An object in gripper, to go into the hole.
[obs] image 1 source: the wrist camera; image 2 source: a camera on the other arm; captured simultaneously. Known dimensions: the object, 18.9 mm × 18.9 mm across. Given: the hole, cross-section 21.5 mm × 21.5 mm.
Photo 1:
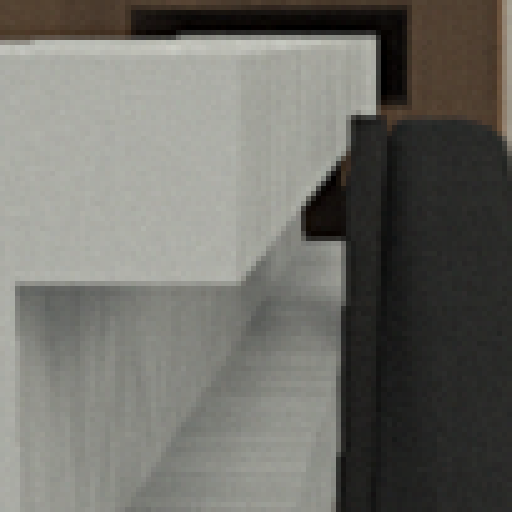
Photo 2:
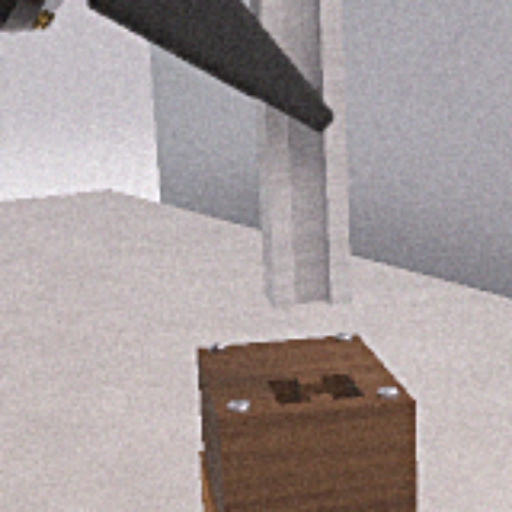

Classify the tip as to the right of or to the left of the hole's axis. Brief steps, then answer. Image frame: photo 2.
Tip at (307, 299), hole at (314, 387)
Gap along the axis ≈ 23.2 mm
Pushed straight in, it lands at (310, 387)
Its miss has a component of 3.7 px left
Scale that way ≈ 3.92 px/mm
Offset = 3.7 / 3.92 = 0.9 mm
Final answer: left
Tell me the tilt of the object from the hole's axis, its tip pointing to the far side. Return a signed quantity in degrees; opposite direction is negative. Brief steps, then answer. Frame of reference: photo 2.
If it were straight, the object would be seen about 77° from end-on
It's seen about 77° from end-on
Its back end leans 77 - 77 = 0°
Final answer: 0
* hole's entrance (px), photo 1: (268, 146)
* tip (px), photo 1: (238, 177)
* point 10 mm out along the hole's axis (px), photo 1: (256, 153)
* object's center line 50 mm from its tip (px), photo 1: (142, 246)
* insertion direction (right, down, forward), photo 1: [0.00, -0.07, 1.00]
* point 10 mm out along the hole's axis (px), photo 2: (312, 349)
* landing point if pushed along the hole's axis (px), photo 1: (266, 158)
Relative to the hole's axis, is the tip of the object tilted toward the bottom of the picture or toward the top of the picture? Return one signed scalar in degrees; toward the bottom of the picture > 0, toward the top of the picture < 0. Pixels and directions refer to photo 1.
0
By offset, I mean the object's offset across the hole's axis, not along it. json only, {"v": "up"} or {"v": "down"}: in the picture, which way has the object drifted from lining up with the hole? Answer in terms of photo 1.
{"v": "down"}
